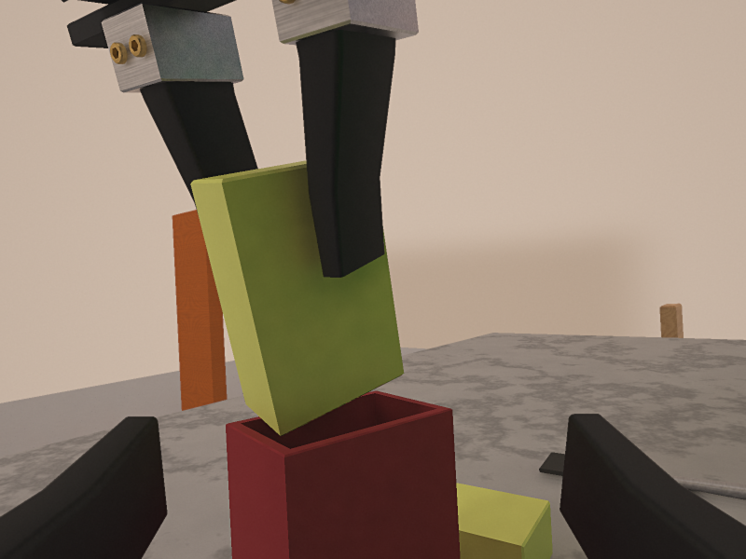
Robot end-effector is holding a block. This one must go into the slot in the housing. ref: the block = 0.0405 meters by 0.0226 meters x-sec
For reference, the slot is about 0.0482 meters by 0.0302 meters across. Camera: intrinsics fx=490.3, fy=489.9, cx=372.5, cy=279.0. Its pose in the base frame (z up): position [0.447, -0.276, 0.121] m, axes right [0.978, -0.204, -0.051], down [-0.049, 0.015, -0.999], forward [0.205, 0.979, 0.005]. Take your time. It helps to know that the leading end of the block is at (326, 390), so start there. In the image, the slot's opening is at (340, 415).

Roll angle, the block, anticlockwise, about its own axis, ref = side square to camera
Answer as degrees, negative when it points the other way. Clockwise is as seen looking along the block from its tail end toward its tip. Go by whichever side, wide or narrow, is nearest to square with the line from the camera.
+25.9
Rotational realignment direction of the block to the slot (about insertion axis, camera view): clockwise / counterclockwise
counterclockwise
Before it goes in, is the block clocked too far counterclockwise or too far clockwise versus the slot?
clockwise
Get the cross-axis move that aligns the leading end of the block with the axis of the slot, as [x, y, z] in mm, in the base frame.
[3.5, -1.5, 0.0]
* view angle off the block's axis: 61.9 degrees
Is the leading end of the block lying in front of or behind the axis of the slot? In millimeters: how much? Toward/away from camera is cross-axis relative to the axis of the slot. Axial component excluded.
1.0 mm behind
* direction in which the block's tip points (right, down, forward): [0.15, 0.95, 0.28]
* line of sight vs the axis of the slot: 75.0 degrees
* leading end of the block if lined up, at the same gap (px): (339, 390)
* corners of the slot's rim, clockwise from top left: (240, 423), (374, 393), (437, 408), (290, 449)
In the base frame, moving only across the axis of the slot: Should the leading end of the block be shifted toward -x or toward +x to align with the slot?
+x
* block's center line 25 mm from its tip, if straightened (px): (322, 305)
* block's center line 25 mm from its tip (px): (310, 310)
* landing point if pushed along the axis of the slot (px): (327, 415)
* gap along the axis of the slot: 7.2 mm
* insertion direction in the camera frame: [0.05, 1.00, -0.01]
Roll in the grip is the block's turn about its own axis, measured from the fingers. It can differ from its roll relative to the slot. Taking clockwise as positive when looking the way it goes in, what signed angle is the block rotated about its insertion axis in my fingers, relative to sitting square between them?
21.9°
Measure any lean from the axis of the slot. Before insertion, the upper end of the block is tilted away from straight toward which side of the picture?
Left
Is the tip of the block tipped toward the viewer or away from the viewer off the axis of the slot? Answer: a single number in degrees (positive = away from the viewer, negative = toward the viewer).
+16.2
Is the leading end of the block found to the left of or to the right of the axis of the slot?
left
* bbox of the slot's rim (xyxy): [240, 393, 437, 449]
